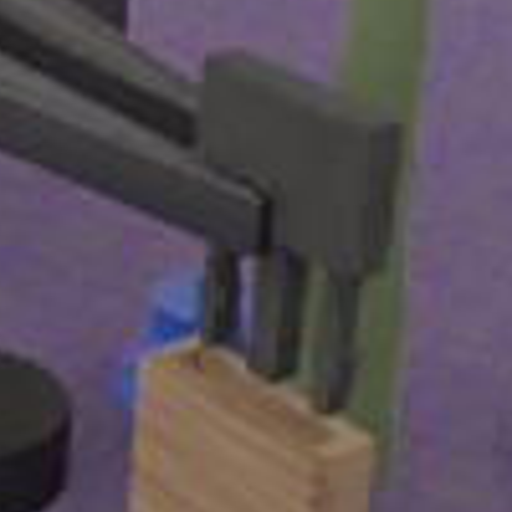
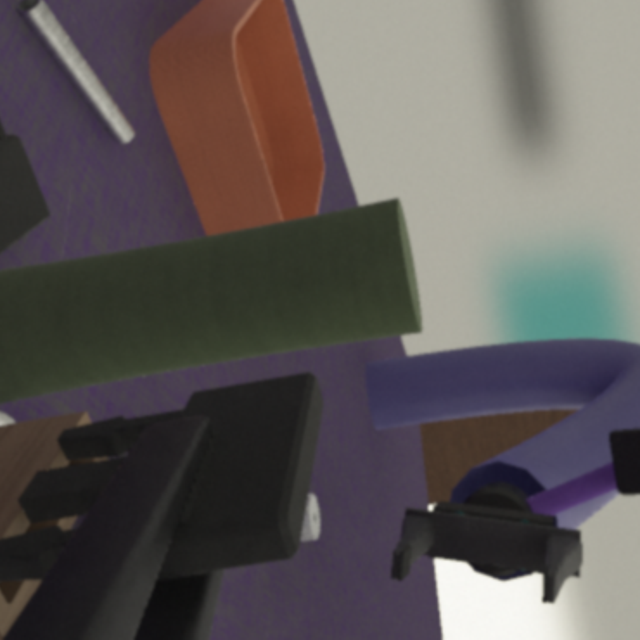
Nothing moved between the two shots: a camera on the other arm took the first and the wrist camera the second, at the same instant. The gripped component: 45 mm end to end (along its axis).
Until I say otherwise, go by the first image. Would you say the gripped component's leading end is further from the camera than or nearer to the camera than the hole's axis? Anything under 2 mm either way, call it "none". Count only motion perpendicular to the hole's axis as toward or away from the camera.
Further
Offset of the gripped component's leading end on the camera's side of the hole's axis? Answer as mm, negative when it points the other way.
-6.2
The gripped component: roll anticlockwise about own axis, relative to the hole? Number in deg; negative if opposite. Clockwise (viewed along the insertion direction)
0
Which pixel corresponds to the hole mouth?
(254, 395)
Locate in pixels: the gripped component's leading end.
(270, 375)
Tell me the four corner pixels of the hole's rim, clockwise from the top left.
(170, 357), (198, 347), (343, 436), (315, 448)
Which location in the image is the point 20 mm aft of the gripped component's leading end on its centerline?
(283, 252)
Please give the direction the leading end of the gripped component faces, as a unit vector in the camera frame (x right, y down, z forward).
[-0.08, 0.89, 0.44]
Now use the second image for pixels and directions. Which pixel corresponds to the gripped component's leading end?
(30, 497)
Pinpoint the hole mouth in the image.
(51, 511)
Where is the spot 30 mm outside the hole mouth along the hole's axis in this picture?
(227, 483)
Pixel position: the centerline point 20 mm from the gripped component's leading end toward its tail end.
(151, 477)
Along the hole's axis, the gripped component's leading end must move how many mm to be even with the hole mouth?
0.3 mm
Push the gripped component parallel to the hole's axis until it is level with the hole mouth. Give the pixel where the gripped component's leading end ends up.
(29, 497)
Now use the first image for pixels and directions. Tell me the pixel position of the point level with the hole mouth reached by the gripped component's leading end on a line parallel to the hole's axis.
(270, 376)
